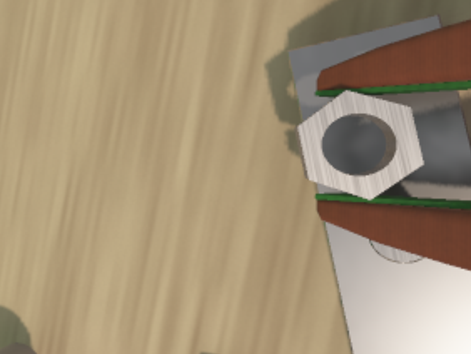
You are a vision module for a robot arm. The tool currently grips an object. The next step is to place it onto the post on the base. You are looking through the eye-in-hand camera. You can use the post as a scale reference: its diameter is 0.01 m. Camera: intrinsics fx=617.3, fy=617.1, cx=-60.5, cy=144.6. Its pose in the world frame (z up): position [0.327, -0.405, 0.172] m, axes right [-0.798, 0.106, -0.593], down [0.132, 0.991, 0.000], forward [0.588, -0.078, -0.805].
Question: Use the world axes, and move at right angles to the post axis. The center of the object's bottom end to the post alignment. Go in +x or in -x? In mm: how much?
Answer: -x, 5.0 mm

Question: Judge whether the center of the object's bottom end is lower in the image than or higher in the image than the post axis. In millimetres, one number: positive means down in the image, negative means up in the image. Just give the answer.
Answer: -16.2

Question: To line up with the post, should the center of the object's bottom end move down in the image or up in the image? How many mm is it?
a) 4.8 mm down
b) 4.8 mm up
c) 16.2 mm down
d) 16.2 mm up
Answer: c

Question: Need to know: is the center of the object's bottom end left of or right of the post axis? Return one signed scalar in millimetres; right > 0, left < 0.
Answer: -7.2

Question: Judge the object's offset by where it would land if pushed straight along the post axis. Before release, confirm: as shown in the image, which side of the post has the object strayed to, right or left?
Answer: Left

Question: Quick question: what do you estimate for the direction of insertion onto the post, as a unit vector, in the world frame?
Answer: [0.00, 0.00, -1.00]

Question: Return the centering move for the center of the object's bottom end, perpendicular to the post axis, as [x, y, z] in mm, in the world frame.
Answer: [-5.0, 17.0, 0.0]

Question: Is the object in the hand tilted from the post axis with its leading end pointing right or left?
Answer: Left
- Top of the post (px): x=401, y=236
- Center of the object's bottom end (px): x=350, y=144
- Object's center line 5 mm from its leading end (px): x=354, y=144
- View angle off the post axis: 6.8 degrees
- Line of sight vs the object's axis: 7.1 degrees
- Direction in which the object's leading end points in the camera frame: [0.45, 0.00, 0.89]
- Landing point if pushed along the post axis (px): x=352, y=144
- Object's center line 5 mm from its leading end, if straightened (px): x=348, y=144
